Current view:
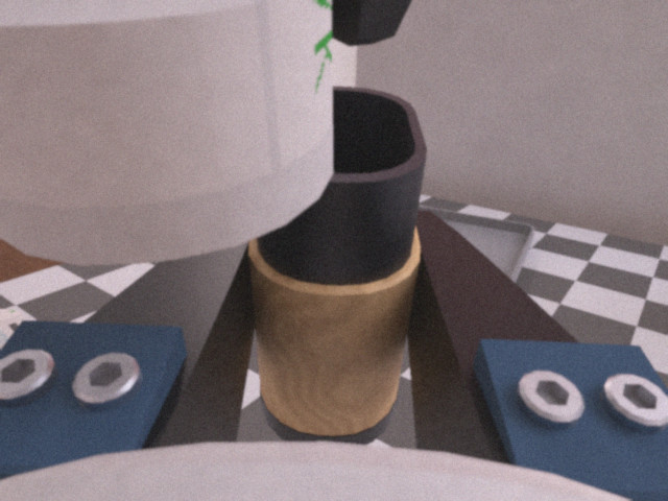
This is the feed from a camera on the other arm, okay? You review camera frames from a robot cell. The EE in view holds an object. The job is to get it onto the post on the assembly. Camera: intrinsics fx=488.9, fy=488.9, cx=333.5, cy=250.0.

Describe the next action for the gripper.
Tilt the object's tail end 3° right and 3° to the far side, pivoting on its leading end. Twist it 12° clockwise, as seen from its tail end. Move the object 20.8 mm right and 24.2 mm to the far side. Then slide it straight on.

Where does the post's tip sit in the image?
x=339, y=124

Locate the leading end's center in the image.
x=176, y=133

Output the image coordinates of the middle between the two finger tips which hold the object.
x=156, y=47

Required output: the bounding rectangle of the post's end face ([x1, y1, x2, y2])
[250, 86, 426, 181]

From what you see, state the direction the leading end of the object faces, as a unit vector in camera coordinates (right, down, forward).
[0.01, 0.78, 0.63]

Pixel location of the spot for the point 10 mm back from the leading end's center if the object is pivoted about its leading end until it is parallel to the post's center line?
x=159, y=32

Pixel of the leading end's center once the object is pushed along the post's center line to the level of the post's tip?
x=188, y=205
